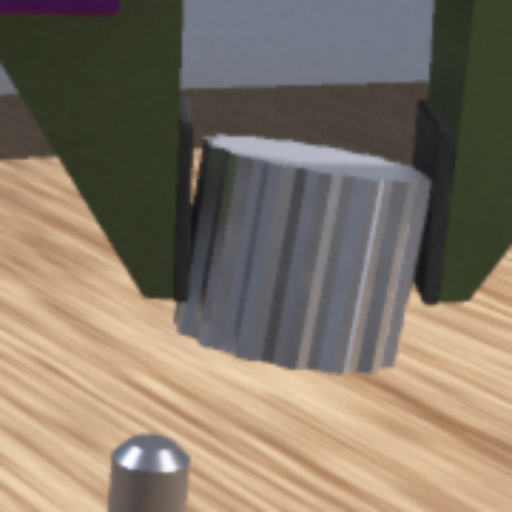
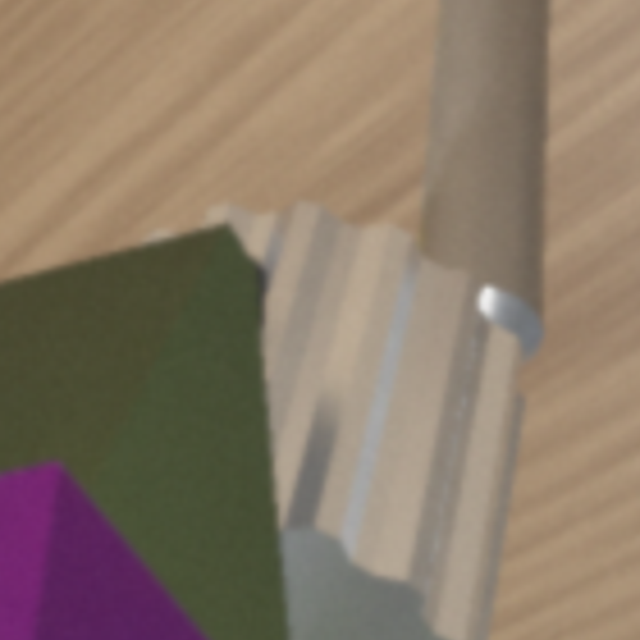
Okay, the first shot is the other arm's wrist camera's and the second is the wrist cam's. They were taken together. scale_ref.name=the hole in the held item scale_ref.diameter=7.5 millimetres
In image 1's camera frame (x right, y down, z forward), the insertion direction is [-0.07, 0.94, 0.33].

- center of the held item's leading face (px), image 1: x=284, y=342
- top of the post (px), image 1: x=152, y=442
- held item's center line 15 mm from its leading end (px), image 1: x=314, y=179
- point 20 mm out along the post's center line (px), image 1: x=170, y=227
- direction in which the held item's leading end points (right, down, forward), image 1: [-0.16, 0.95, 0.26]
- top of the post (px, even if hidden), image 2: x=475, y=351
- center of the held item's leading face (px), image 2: x=312, y=361
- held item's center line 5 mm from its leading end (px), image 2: x=289, y=441
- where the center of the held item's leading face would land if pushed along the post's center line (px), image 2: x=330, y=223
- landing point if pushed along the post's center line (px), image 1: x=274, y=435
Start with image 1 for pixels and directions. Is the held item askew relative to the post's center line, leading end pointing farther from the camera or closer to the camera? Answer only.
closer
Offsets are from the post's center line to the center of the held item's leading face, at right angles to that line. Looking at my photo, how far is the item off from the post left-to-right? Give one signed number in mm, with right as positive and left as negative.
+11.0 mm
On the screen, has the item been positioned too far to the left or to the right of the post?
It has been positioned too far to the right.
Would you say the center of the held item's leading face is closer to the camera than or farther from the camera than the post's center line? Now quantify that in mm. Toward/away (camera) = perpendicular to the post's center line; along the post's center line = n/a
farther, 4.8 mm
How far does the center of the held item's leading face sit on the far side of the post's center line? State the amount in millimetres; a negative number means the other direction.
+4.8
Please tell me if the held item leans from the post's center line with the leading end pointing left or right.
left
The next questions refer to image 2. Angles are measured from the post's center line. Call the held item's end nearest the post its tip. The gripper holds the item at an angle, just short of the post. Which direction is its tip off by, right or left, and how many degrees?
Right, 5.8 degrees
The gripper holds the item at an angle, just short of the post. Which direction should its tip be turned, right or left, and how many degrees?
Left, 5.8 degrees
